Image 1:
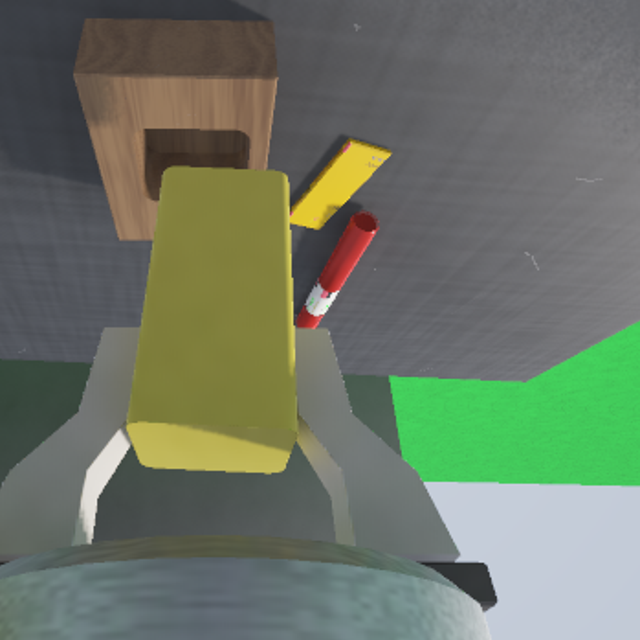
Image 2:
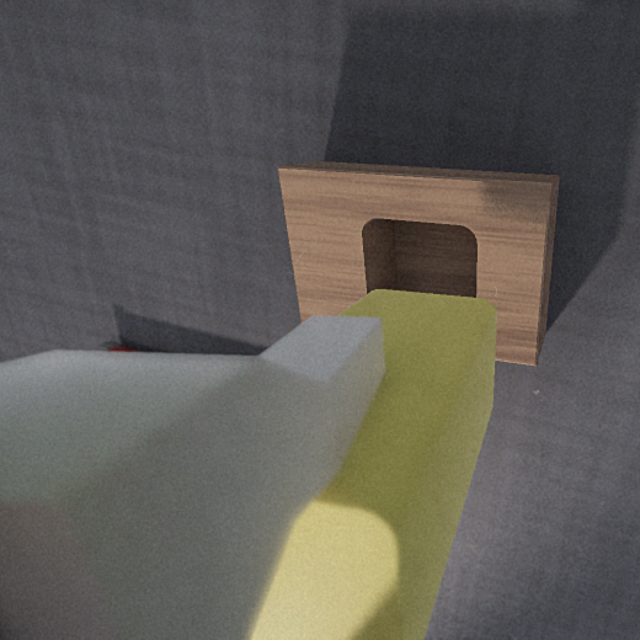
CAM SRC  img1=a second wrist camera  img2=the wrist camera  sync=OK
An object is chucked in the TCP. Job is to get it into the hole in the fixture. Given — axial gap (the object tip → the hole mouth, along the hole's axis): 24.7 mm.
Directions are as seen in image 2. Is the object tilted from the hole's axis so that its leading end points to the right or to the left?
Left
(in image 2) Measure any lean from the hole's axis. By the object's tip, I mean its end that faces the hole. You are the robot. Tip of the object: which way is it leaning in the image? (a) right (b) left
b
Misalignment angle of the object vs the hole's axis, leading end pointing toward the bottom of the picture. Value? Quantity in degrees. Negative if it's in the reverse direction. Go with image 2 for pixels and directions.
2
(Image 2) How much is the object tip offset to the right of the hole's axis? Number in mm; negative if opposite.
12.2
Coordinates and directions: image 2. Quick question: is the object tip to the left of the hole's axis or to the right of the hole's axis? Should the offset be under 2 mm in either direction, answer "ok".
Right
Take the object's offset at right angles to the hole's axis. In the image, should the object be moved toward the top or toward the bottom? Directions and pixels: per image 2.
Top
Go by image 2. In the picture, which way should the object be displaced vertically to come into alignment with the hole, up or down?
Up
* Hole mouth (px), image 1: (193, 168)
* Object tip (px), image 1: (224, 209)
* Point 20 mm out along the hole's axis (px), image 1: (190, 221)
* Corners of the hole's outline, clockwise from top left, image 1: (130, 128), (251, 129), (245, 202), (143, 201)
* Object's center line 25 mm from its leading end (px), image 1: (220, 289)
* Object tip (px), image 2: (431, 355)
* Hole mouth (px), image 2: (419, 280)
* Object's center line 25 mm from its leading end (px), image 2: (392, 412)
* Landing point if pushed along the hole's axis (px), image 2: (461, 316)
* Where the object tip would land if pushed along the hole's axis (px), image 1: (224, 140)
